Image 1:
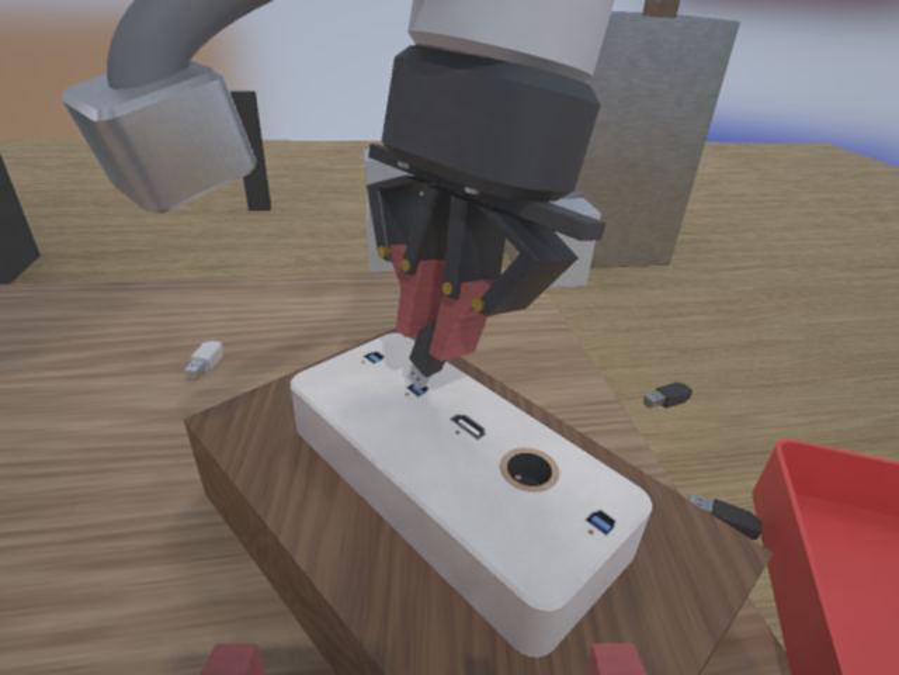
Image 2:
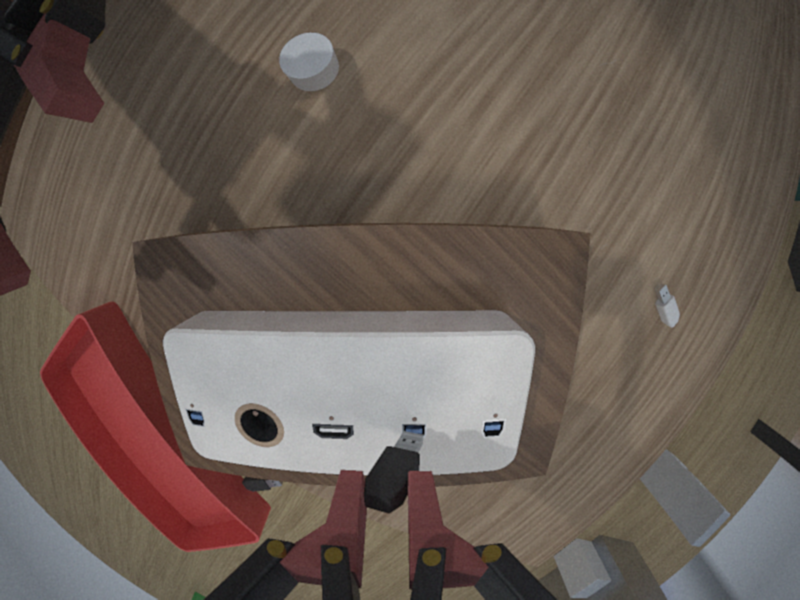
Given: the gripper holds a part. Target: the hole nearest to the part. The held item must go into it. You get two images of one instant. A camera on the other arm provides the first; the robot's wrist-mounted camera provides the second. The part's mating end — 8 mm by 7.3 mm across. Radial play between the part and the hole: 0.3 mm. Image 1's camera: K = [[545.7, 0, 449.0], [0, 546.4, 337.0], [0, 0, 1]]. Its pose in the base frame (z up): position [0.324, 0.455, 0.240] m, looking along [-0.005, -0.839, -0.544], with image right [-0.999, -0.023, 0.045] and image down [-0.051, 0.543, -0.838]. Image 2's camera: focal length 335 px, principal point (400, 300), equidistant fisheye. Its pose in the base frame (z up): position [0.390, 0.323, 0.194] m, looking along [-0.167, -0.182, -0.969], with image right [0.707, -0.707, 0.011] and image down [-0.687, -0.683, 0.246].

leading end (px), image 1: (418, 380)
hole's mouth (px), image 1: (418, 388)
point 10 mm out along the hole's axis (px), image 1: (418, 370)
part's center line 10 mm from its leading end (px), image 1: (424, 367)
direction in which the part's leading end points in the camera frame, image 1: [-0.27, 0.63, 0.72]
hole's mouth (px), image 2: (414, 432)
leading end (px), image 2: (413, 439)
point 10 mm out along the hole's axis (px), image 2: (415, 448)
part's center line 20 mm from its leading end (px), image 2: (395, 472)
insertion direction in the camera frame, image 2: [-0.01, -0.25, 0.97]
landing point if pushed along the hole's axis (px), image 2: (412, 432)
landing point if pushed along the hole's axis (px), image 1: (418, 389)
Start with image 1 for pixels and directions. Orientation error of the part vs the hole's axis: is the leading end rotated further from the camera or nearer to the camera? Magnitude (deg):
16° further
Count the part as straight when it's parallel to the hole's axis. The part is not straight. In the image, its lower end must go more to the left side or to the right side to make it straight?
right
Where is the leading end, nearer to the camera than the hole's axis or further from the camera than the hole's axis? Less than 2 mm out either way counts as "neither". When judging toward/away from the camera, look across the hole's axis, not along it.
neither
